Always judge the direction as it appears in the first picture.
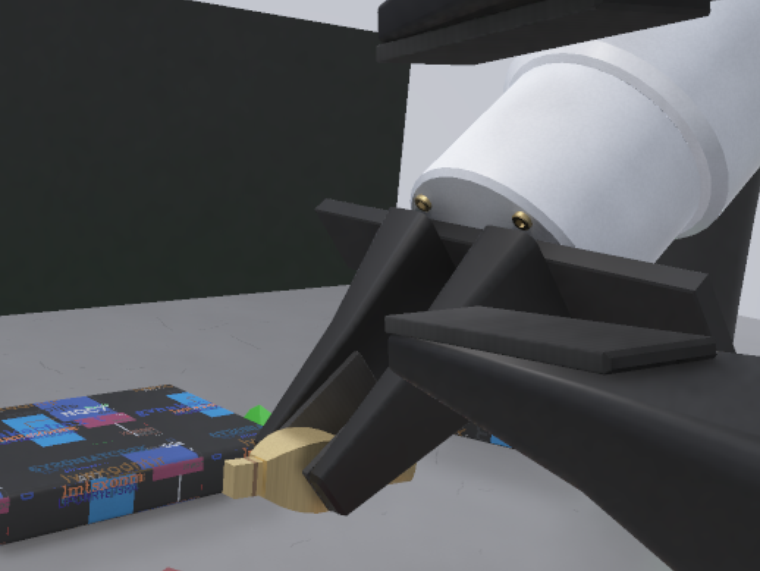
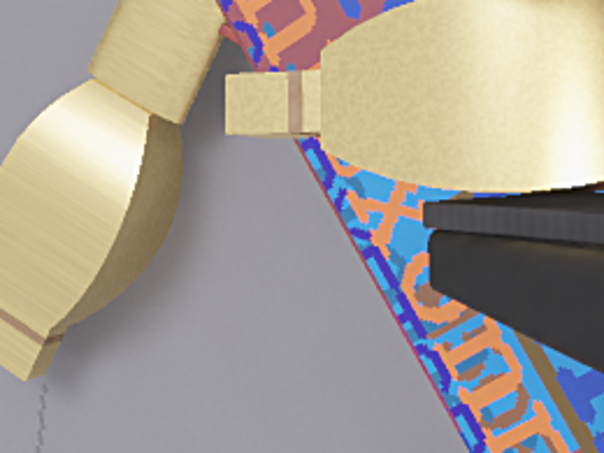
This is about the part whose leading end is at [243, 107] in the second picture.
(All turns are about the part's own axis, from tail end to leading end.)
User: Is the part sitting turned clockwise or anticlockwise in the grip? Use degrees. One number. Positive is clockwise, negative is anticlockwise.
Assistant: -4.4
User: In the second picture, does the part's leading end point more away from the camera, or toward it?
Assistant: away
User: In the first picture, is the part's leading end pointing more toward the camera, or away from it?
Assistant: toward
